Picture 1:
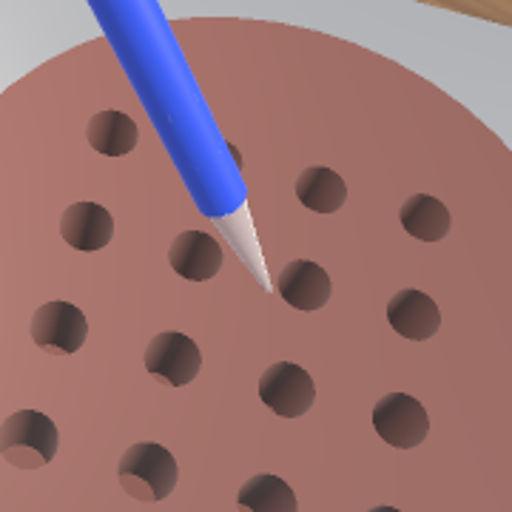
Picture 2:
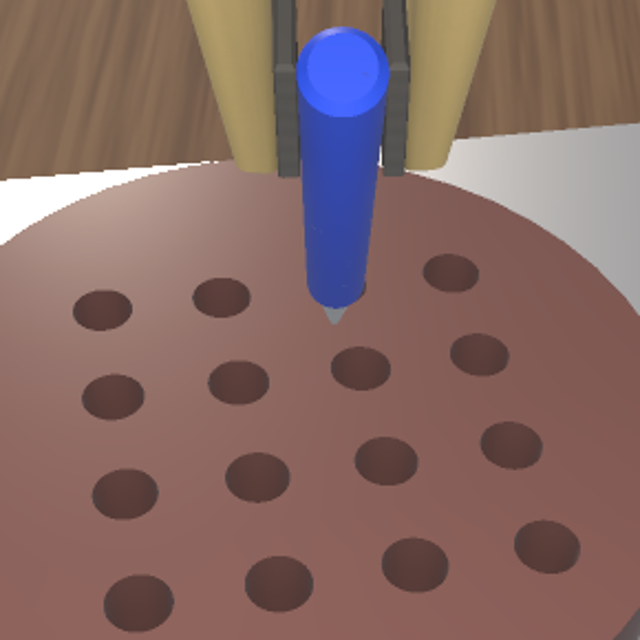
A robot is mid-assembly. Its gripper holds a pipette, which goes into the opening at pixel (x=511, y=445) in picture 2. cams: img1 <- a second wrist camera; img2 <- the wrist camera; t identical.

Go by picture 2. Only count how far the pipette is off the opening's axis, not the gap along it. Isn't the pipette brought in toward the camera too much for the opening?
No

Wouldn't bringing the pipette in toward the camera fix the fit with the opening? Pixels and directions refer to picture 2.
Yes

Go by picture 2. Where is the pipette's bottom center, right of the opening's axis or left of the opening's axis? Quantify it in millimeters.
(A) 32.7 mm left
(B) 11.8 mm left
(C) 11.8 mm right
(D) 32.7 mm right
A

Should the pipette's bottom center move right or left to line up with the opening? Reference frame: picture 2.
Right

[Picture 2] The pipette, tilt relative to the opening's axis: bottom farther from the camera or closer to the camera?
Farther

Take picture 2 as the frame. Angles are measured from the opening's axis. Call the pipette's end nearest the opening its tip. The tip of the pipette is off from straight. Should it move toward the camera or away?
toward

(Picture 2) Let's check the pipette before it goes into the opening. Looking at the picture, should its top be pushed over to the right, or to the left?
Left

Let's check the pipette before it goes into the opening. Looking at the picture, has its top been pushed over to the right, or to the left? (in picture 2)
Right
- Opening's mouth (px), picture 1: [147, 471]
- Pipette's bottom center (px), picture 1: [268, 289]
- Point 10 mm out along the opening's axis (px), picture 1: [156, 457]
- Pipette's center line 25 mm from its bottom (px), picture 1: [223, 201]
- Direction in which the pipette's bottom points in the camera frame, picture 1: [0.40, 0.60, 0.70]
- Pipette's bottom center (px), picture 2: [334, 320]
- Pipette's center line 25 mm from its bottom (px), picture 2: [335, 282]
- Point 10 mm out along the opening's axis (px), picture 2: [519, 407]
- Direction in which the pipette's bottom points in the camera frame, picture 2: [-0.02, 0.07, 1.00]
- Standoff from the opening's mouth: 24.3 mm
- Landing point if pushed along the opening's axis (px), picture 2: [330, 419]
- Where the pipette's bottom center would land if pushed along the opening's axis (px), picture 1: [236, 336]
